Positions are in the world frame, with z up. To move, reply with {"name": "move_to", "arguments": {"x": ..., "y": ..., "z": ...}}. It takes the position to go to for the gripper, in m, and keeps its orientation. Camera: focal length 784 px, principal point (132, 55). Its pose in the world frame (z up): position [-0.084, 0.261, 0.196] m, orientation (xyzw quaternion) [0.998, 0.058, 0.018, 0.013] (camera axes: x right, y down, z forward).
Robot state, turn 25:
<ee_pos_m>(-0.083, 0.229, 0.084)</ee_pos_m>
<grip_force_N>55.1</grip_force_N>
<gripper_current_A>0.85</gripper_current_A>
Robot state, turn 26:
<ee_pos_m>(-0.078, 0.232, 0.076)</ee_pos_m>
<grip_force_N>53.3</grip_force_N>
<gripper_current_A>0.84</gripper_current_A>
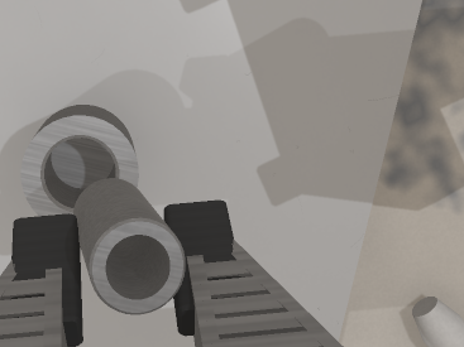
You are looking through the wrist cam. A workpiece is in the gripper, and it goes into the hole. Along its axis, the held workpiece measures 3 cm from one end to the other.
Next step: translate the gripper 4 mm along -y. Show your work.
Now at (-0.078, 0.232, 0.076)
Move by (0.000, -0.004, 0.000)
x: -0.078 + 0.000 = -0.078
y: 0.232 - 0.004 = 0.228
z: 0.076 + 0.000 = 0.076
Answer: {"name": "move_to", "arguments": {"x": -0.078, "y": 0.228, "z": 0.076}}

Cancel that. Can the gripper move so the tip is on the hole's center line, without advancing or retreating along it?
{"name": "move_to", "arguments": {"x": -0.084, "y": 0.234, "z": 0.076}}
